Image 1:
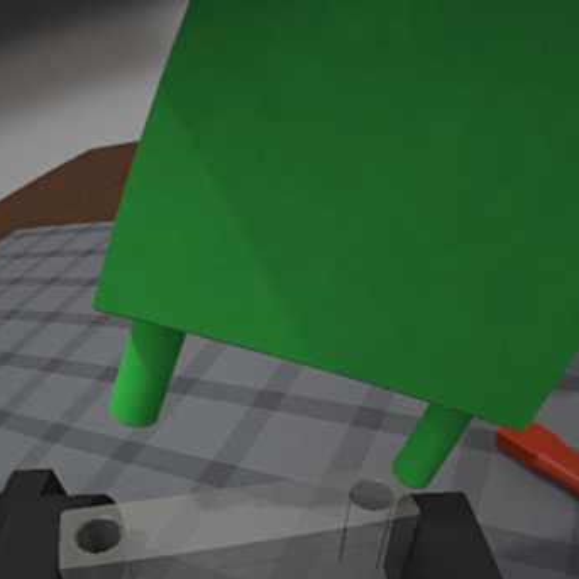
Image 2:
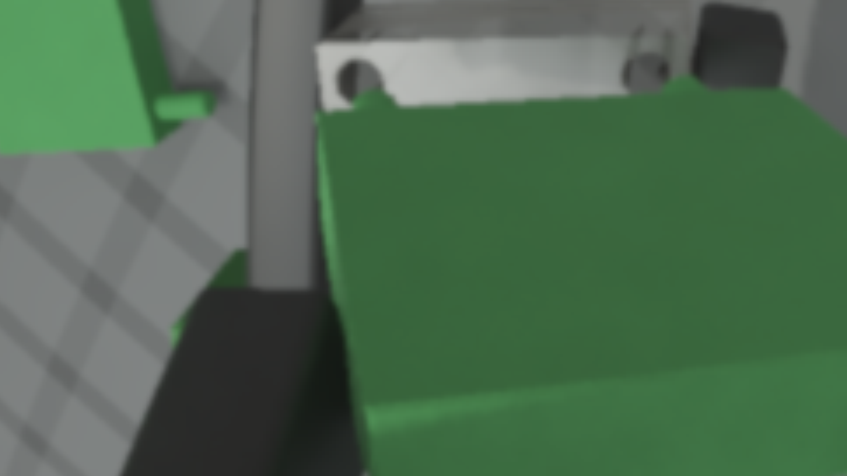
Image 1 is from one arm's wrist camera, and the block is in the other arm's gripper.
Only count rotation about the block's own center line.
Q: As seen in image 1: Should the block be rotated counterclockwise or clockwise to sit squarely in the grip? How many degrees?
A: 4 degrees counterclockwise
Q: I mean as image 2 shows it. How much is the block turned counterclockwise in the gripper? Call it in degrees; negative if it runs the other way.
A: -4
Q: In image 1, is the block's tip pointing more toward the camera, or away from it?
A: Away
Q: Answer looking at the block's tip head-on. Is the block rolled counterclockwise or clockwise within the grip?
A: Counterclockwise
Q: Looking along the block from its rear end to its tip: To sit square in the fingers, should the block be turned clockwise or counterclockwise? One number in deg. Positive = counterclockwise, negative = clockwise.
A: 4
